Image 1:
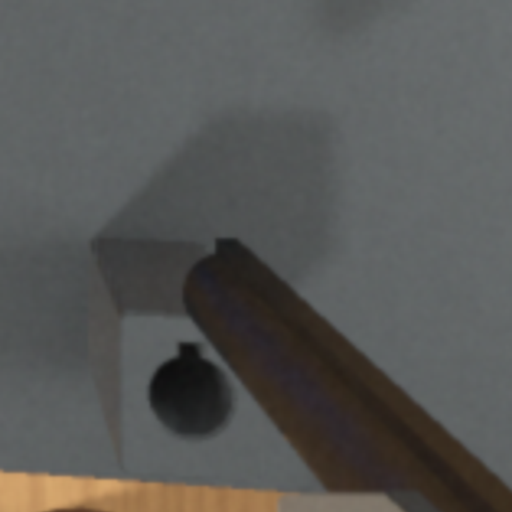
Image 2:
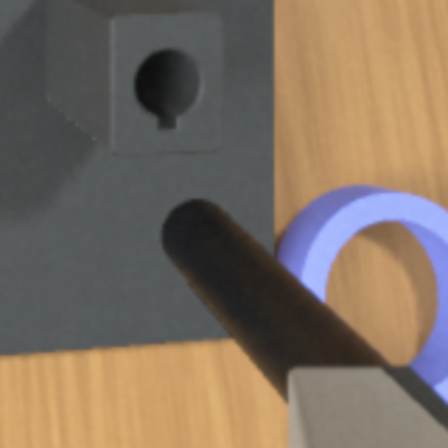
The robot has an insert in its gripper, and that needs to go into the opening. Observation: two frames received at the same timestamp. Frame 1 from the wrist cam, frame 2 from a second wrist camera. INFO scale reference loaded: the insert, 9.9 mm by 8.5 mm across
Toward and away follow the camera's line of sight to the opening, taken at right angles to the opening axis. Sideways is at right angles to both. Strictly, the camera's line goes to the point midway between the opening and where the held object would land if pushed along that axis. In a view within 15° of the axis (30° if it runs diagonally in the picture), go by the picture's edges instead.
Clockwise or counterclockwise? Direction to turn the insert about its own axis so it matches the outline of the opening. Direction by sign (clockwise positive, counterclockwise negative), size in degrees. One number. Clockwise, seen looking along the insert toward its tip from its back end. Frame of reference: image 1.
0

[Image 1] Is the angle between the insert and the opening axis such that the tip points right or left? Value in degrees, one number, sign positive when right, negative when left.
-4

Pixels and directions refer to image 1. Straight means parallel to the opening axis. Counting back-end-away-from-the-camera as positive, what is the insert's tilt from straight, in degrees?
2 degrees

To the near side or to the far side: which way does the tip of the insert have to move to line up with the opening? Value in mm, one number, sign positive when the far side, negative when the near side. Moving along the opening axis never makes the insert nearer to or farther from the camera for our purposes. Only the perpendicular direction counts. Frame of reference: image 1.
+12.3

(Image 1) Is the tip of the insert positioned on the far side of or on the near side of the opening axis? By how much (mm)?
near side, 12.3 mm
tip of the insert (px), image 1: (224, 293)
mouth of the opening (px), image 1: (190, 397)
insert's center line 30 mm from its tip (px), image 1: (364, 445)
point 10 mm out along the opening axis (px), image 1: (213, 443)
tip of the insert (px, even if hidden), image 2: (195, 234)
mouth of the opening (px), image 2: (168, 85)
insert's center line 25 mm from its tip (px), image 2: (305, 348)
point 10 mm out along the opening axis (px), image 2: (207, 107)
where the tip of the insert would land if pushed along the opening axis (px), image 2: (159, 203)
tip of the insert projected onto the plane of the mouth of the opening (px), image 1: (202, 260)
